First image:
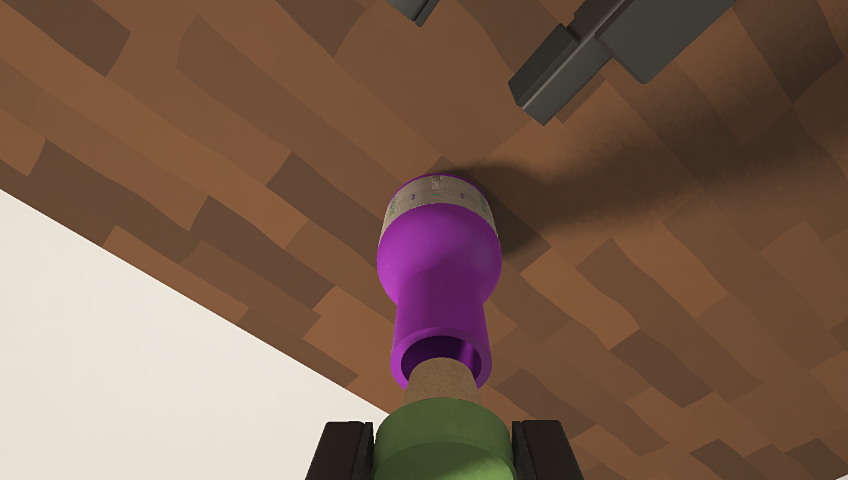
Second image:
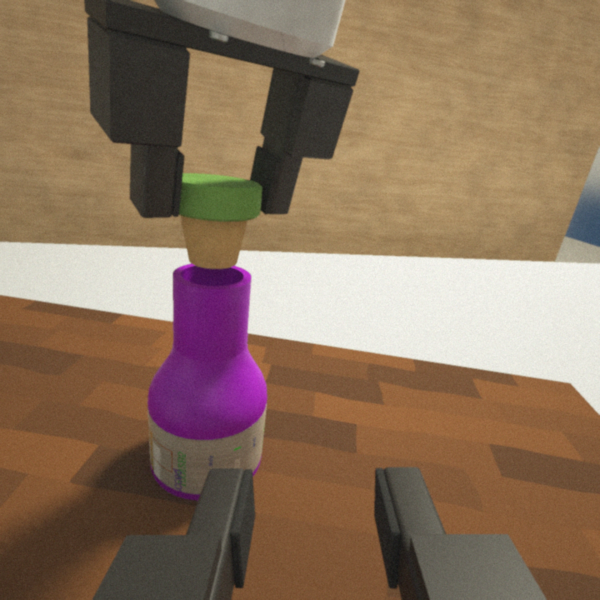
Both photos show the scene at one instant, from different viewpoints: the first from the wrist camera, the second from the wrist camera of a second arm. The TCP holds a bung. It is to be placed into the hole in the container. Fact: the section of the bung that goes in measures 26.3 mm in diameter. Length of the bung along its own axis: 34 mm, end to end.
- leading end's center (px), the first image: (441, 380)
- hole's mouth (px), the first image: (441, 366)
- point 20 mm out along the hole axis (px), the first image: (442, 418)
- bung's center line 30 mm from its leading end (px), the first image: (443, 472)
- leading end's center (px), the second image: (213, 260)
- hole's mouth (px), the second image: (212, 274)
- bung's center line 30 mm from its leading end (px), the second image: (215, 189)
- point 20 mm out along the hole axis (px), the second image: (214, 229)
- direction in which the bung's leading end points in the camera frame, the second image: [-0.12, 0.91, 0.39]
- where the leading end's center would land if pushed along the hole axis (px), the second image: (212, 274)
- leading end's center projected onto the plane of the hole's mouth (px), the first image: (441, 366)
